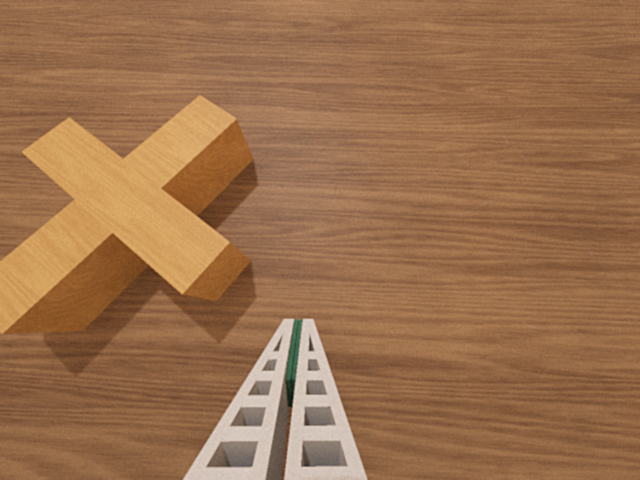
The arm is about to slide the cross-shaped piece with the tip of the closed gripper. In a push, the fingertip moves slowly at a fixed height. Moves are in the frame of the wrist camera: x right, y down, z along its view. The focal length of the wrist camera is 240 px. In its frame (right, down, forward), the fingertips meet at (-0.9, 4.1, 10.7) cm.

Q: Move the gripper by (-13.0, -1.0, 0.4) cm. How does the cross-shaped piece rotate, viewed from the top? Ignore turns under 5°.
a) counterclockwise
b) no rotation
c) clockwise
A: c

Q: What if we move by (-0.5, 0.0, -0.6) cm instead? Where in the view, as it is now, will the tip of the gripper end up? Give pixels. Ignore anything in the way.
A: (285, 336)

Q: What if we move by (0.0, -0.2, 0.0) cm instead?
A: (299, 326)

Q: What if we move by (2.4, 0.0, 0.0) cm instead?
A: (353, 331)
